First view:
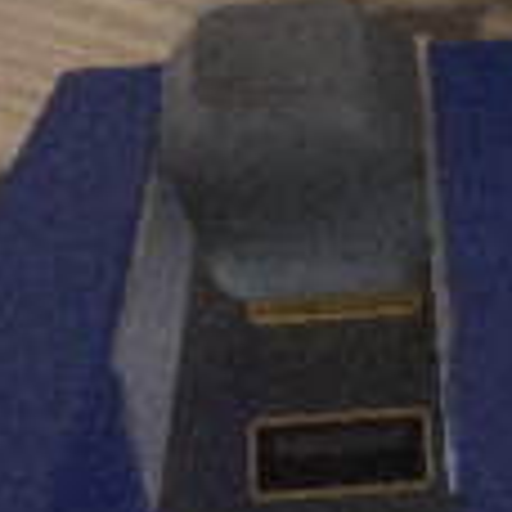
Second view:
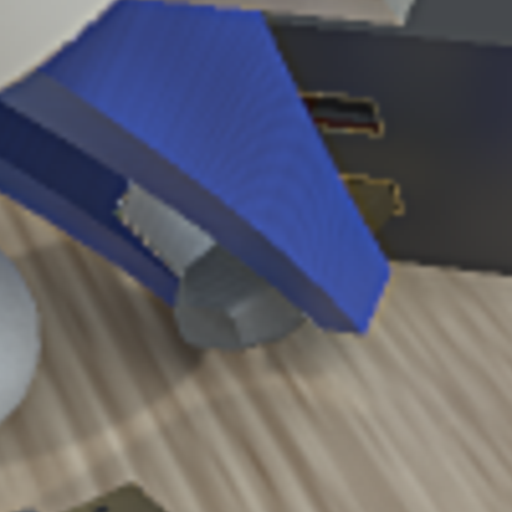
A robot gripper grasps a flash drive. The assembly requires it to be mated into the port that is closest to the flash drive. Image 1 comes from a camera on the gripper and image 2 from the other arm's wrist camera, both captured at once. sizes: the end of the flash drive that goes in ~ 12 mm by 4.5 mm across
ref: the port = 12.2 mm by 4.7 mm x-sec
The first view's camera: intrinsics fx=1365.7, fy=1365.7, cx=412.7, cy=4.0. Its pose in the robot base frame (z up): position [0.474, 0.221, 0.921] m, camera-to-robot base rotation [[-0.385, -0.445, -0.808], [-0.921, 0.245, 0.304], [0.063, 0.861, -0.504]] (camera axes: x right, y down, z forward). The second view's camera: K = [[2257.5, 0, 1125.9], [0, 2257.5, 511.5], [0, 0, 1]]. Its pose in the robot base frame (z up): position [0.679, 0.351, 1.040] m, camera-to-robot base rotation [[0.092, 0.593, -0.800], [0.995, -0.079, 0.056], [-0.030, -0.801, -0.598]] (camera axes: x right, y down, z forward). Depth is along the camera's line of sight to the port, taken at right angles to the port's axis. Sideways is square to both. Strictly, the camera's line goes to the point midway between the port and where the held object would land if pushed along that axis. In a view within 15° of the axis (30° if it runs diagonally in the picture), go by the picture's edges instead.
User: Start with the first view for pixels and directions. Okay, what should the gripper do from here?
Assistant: It's lined up and straight, so push it straight in.
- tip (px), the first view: [334, 281]
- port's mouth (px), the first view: [334, 281]
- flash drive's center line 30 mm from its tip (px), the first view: [292, 109]
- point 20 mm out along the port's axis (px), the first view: [308, 179]
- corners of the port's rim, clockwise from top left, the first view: [254, 257], [412, 246], [416, 306], [254, 317]
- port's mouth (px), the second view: [358, 193]
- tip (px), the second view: [357, 194]
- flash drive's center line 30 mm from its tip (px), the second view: [238, 301]
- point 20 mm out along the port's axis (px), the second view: [281, 263]
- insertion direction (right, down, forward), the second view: [0.27, -0.58, 0.77]
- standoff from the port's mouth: 0.2 mm
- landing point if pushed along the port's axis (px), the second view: [358, 193]
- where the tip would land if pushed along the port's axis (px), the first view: [334, 282]

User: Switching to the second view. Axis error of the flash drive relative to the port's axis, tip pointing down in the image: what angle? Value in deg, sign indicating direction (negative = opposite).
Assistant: 0
